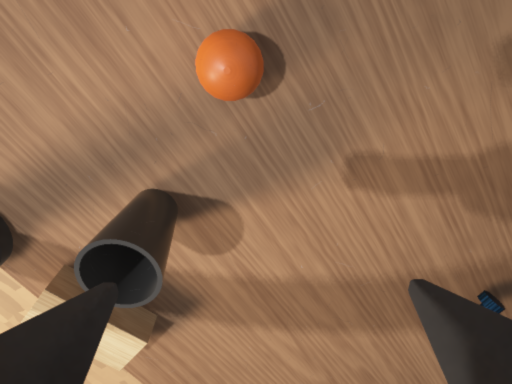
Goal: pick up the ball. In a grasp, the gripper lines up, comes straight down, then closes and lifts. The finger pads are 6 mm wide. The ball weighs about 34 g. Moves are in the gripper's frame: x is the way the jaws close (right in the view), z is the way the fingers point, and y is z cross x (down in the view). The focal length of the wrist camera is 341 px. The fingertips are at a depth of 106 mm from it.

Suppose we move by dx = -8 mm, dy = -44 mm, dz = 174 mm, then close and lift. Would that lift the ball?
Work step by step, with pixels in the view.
Open fingertips: (184, 70) and (311, 68)
Their height above the table: 22 mm
Way in: clear.
The fingers overlap it by 26 mm from their tips.
Width at the pads: 46 mm
Once gripped, the pads press on it head-on.
Weight: about 34 g
Center of mass: (229, 66), 3 mm horizontally from the middle of where it's gripped
The pads can hold that.
Answer: Yes
